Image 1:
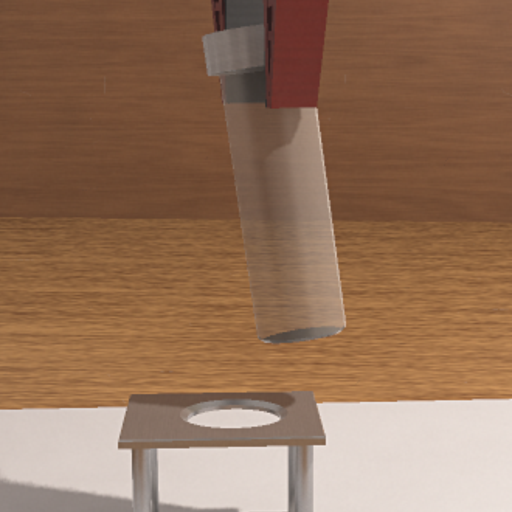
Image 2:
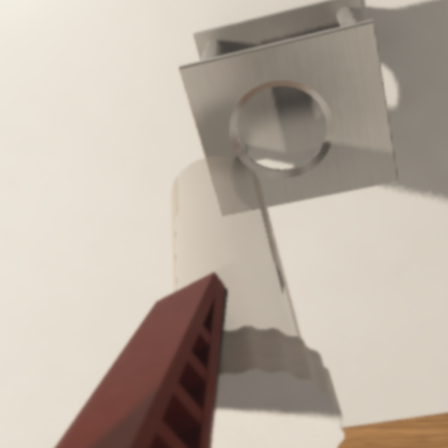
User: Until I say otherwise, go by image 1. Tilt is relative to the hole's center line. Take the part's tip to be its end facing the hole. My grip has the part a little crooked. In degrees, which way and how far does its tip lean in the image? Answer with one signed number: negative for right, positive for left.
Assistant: -8°

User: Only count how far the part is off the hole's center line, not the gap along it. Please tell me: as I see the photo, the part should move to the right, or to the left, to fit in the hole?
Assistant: To the left

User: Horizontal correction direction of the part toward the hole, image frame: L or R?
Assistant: L

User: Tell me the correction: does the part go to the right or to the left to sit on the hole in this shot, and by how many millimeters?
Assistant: To the left, 19.4 millimeters

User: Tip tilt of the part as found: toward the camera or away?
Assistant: As found, the tip is tilted 3° toward the camera.

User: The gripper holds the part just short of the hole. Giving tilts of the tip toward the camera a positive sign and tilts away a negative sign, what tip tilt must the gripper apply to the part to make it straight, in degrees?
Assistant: -3°

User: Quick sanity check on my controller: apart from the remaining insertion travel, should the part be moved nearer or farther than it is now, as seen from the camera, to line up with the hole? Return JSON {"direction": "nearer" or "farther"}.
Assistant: {"direction": "nearer"}

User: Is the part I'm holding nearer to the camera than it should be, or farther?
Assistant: It's farther than it should be.

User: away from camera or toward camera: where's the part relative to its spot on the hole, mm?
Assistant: away from camera, 7.4 mm
